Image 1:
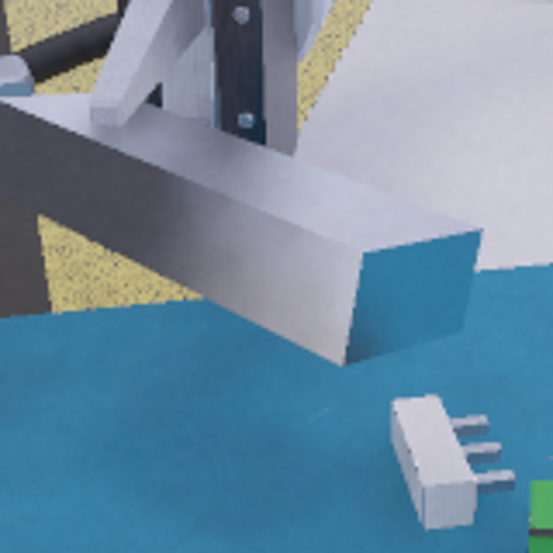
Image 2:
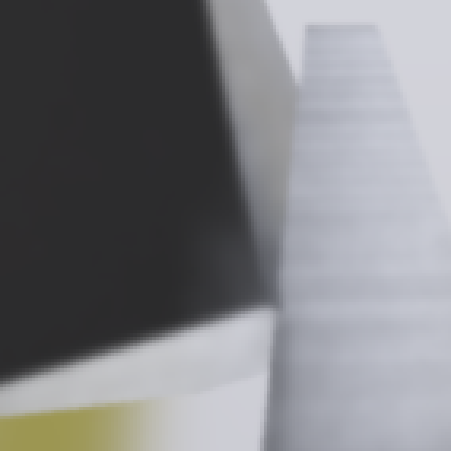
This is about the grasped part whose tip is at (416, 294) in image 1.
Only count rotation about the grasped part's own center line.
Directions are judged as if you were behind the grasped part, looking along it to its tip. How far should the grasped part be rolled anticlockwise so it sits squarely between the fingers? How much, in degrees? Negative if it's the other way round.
-14.1

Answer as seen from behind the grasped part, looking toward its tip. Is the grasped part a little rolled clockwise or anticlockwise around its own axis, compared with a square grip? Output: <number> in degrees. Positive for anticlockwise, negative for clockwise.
14.1

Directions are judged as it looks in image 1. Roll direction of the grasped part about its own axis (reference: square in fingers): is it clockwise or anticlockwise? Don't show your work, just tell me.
clockwise
